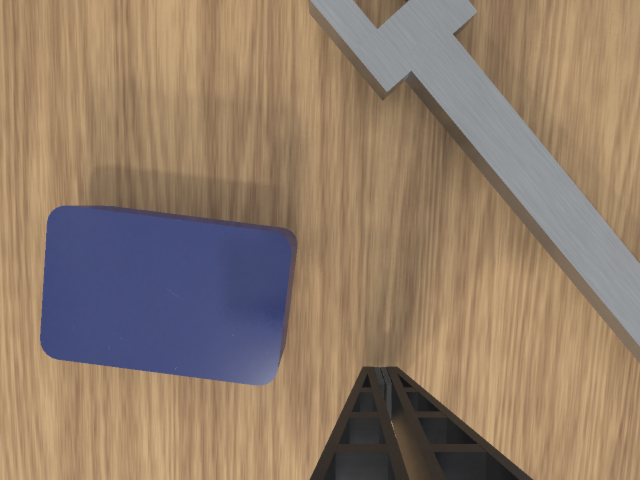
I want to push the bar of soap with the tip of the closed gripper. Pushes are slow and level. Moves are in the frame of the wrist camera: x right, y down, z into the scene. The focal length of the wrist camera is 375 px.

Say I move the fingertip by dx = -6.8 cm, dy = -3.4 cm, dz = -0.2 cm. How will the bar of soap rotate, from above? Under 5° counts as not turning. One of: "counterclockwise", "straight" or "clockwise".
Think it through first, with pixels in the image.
The push goes from [379, 383] to [213, 300].
In the image, it goes mostly left.
The center of mass is at [177, 289]. Projected to the push's height, it's at [184, 285].
The push's line passes through the center of mass.
Pushing left, through the center of mass, slides it with almost no turn.
Answer: straight

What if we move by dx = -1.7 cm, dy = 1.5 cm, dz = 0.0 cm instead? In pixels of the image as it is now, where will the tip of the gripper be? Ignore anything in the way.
[337, 420]

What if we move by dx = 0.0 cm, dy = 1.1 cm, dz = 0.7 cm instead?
[377, 402]
